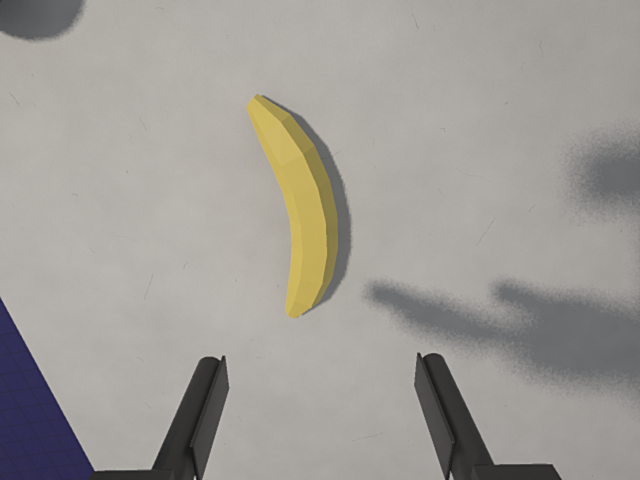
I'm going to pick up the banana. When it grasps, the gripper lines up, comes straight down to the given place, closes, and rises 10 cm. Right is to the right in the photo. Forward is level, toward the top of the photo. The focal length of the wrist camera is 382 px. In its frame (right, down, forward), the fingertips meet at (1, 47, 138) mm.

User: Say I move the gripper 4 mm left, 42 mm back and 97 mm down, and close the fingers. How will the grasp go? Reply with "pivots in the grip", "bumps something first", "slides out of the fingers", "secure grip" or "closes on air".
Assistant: slides out of the fingers
